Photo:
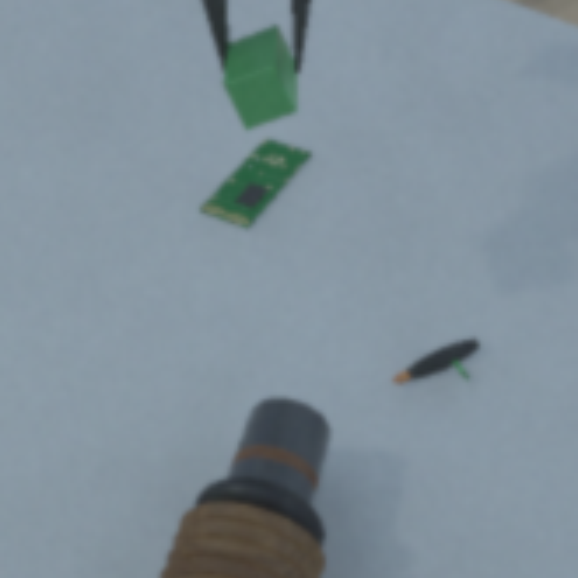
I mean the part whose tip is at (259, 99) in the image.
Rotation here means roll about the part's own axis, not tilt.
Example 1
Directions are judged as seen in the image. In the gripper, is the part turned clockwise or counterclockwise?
Counterclockwise
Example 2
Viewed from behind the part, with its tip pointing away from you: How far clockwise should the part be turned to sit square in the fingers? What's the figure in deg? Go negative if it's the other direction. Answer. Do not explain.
-21
